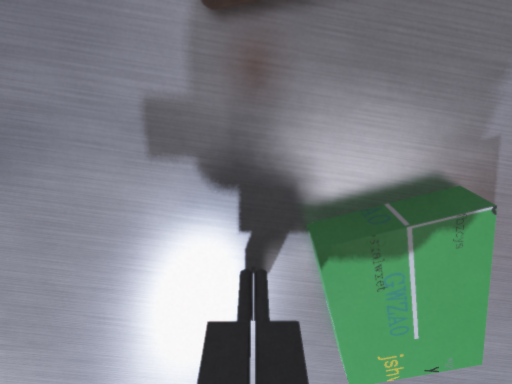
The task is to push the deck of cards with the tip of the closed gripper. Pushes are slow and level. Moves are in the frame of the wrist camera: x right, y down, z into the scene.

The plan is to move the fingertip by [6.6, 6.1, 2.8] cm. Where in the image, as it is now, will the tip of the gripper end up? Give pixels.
[363, 365]

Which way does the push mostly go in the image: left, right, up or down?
right

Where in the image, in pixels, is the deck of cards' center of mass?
[398, 297]

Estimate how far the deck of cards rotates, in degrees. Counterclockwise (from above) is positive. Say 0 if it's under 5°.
16
